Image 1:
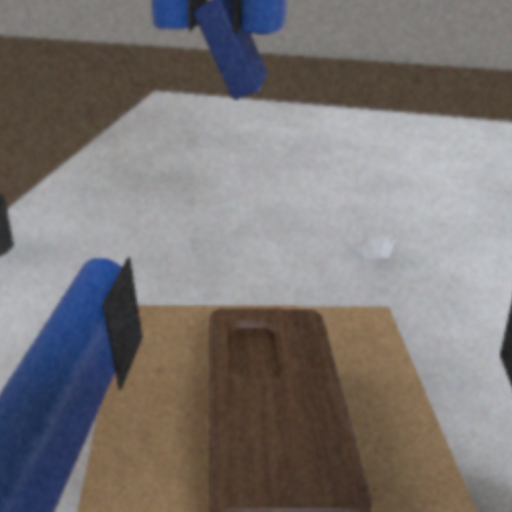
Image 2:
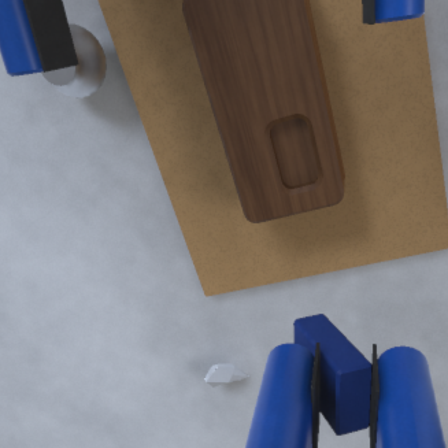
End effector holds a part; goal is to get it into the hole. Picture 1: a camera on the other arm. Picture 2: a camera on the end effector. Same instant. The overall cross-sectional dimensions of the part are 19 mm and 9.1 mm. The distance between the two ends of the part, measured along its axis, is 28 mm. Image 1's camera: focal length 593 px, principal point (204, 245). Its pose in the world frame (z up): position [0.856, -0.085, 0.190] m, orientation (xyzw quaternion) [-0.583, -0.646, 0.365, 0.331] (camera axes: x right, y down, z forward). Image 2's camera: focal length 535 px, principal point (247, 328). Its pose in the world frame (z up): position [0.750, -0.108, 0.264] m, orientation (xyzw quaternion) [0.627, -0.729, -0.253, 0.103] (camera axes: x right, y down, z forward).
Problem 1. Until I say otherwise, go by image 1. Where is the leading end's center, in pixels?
(251, 87)
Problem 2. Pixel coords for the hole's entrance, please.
(255, 347)
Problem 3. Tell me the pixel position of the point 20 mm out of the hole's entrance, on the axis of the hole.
(258, 295)
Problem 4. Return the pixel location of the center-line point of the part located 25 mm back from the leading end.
(216, 9)
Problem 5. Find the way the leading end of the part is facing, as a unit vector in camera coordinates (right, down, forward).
[0.44, 0.81, 0.38]
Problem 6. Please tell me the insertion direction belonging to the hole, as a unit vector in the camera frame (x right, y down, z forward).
[0.00, 0.86, 0.51]
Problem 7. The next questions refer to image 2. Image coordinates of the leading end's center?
(308, 345)
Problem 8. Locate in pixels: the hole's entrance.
(293, 155)
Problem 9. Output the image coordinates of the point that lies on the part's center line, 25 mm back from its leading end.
(349, 395)
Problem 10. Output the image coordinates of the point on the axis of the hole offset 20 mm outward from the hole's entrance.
(288, 169)
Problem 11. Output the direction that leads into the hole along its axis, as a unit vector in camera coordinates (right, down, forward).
[0.17, -0.50, 0.85]
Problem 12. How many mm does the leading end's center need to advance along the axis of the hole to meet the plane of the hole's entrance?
72.3 mm
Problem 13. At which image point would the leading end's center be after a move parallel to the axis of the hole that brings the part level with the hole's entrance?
(322, 248)
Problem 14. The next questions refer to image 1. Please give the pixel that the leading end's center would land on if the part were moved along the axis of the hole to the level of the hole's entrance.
(243, 281)
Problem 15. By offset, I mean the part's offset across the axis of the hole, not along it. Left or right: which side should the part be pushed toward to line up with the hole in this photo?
right
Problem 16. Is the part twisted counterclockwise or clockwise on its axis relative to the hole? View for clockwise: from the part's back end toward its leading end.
clockwise
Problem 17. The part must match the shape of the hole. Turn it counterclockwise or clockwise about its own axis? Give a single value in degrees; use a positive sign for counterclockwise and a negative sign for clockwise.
12
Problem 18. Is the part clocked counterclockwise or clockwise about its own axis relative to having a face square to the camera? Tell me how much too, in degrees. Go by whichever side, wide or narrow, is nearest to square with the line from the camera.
clockwise, 15°
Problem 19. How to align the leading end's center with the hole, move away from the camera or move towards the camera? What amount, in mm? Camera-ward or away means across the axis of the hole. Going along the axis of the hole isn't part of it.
towards, 36.3 mm
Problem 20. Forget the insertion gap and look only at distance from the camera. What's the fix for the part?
Move it toward the camera.
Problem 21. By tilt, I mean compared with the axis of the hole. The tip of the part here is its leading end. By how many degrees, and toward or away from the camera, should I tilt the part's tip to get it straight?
3 degrees, away from the camera.
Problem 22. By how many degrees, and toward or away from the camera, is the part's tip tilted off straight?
3 degrees, toward the camera.
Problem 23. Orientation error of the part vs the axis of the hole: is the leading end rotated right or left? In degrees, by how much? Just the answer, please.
right, 26°
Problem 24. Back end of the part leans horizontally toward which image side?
Left
